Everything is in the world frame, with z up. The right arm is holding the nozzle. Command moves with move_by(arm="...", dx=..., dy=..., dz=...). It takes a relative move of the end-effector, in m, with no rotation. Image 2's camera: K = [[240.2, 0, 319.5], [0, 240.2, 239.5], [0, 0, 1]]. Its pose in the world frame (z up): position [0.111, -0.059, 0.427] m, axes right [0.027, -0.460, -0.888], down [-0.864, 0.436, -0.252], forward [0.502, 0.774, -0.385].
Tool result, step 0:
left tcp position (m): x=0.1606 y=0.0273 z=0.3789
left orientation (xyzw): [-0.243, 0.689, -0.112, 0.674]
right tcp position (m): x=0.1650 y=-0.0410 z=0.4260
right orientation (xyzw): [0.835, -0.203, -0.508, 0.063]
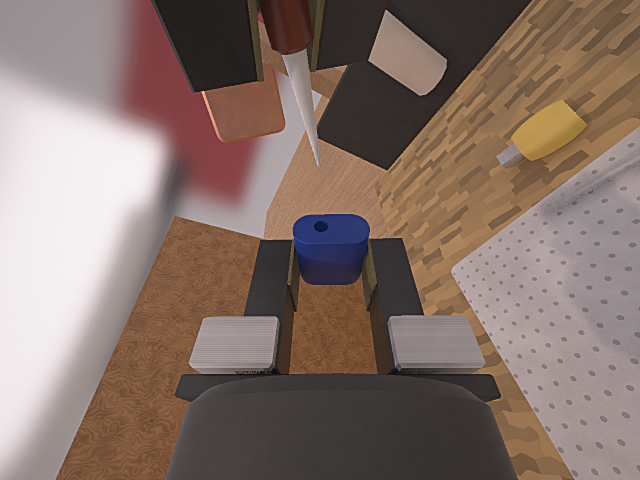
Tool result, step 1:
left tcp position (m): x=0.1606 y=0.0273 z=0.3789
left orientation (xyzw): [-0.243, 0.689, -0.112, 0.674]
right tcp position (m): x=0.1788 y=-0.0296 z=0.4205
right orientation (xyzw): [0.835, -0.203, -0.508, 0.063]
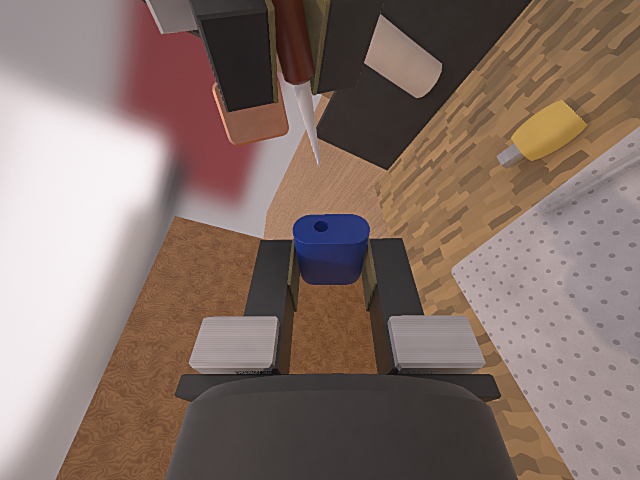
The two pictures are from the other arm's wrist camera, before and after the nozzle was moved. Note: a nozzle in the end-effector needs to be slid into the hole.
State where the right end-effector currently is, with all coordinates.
x=0.1788 y=-0.0296 z=0.4205
